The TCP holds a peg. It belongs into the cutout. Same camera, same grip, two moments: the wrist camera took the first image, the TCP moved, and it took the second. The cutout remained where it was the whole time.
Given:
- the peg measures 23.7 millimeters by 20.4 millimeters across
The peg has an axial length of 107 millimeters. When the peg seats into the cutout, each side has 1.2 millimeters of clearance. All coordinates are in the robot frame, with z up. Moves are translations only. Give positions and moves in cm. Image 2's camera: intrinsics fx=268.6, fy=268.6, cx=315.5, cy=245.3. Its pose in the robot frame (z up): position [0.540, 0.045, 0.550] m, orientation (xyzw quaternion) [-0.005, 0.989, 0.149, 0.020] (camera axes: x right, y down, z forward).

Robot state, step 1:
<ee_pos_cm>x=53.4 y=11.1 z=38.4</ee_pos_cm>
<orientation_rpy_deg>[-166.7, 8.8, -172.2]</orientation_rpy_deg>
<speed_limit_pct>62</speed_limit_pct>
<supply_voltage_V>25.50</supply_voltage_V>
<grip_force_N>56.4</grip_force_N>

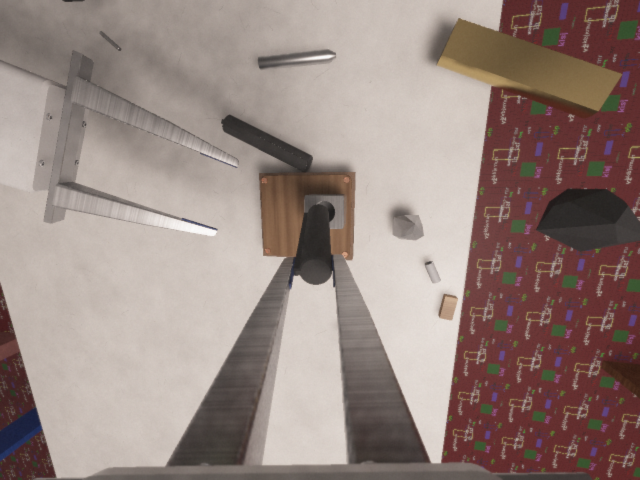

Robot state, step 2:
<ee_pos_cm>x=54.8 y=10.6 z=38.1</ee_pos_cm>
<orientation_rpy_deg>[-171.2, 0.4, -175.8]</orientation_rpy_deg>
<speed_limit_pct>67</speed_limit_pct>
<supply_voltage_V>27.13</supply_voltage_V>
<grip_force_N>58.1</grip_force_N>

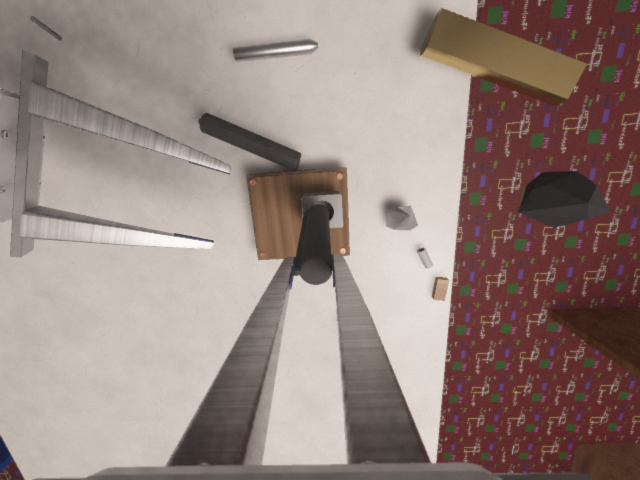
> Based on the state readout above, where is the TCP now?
x=54.8 y=10.6 z=38.1

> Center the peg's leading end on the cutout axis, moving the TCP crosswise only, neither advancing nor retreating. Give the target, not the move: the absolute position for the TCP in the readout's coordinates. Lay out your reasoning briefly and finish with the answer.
Now at x=54.8 y=10.6 z=38.1
Move by x=-0.4 y=-0.1 z=0.0
x: 54.8 - 0.4 = 54.4
y: 10.6 - 0.1 = 10.5
z: 38.1 + 0.0 = 38.1
Final answer: x=54.4 y=10.5 z=38.1

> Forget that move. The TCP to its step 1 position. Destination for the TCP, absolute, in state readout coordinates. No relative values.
x=53.4 y=11.1 z=38.4

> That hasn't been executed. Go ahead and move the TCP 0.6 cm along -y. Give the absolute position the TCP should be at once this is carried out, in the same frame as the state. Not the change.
x=54.8 y=10.0 z=38.1
